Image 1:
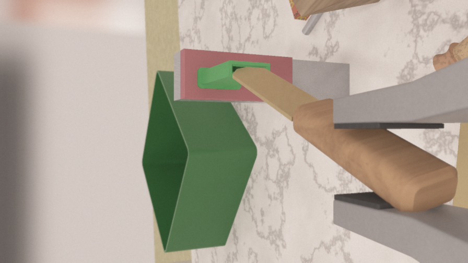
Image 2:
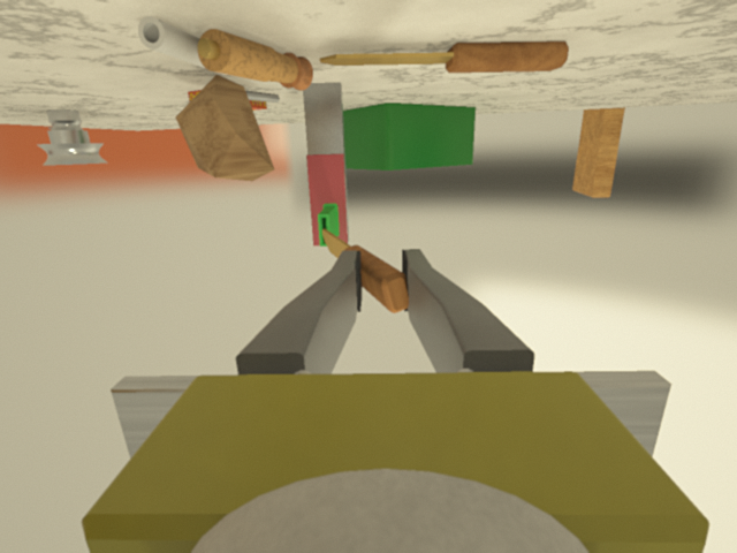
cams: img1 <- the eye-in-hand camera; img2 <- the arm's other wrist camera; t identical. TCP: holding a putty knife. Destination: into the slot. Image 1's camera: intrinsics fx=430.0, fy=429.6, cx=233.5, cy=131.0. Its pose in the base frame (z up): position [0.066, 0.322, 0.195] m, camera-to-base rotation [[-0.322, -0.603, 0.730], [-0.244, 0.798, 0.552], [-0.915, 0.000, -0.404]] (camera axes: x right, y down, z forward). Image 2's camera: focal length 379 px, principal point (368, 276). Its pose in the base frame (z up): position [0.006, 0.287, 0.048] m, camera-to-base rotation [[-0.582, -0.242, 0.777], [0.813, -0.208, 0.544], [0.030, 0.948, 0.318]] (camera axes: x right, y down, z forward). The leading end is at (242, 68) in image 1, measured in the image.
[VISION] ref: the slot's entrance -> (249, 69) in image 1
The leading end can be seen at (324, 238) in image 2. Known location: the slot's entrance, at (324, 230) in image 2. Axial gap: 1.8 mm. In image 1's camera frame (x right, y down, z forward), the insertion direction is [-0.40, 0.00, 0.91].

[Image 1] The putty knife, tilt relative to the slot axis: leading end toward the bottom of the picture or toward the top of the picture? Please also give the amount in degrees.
21 deg up
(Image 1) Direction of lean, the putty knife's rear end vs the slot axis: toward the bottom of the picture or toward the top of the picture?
Down
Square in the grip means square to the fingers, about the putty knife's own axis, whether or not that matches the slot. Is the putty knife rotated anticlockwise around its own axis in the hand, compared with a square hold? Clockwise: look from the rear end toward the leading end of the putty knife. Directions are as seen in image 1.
Yes
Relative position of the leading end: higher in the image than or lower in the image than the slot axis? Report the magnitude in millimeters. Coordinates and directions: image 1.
1.6 mm higher
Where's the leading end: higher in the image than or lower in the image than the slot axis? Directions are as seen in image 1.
Higher
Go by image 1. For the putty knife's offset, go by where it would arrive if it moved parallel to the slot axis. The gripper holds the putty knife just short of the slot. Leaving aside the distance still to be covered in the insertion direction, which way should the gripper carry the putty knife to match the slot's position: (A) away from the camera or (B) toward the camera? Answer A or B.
A
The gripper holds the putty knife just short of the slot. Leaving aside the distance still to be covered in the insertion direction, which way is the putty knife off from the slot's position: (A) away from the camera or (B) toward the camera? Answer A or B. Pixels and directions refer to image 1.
B
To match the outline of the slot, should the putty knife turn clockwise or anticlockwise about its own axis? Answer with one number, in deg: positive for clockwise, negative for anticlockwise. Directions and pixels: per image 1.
+14
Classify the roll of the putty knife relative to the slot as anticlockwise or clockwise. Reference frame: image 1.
Anticlockwise
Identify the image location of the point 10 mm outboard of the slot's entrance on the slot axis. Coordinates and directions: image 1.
(259, 66)
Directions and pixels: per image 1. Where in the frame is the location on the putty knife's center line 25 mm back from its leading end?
(264, 83)
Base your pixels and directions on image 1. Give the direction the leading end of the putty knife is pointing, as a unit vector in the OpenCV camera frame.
[-0.38, -0.38, 0.84]
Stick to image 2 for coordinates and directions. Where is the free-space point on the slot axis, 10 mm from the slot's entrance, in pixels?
(322, 233)
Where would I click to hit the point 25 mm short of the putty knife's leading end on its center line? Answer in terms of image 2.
(334, 245)
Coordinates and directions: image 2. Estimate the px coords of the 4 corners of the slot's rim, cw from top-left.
(321, 218), (325, 218), (327, 242), (323, 243)
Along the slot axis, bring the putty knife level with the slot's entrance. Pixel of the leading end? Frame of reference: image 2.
(324, 237)
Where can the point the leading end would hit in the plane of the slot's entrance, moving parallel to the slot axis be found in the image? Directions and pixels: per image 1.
(240, 69)
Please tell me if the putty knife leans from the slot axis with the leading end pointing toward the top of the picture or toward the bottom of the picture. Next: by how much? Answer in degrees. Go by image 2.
1 deg down
